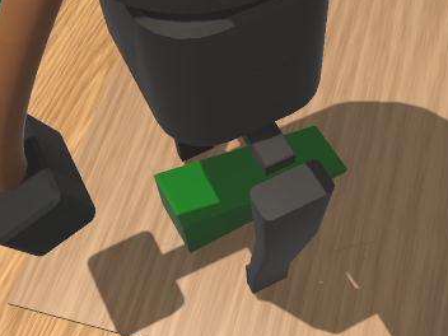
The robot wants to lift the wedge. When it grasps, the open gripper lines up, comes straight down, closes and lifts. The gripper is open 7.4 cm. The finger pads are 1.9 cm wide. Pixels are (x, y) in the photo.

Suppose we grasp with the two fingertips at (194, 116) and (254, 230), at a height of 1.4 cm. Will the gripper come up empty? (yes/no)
no
